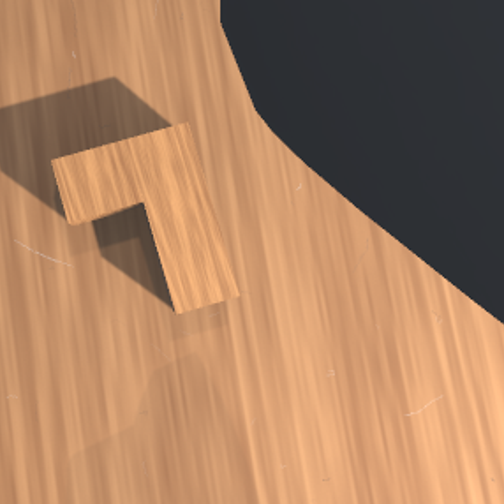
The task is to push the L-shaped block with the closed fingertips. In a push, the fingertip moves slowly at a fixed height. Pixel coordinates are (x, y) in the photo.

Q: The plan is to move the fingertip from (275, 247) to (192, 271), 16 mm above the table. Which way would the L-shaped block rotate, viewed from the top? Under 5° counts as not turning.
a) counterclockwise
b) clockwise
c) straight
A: b
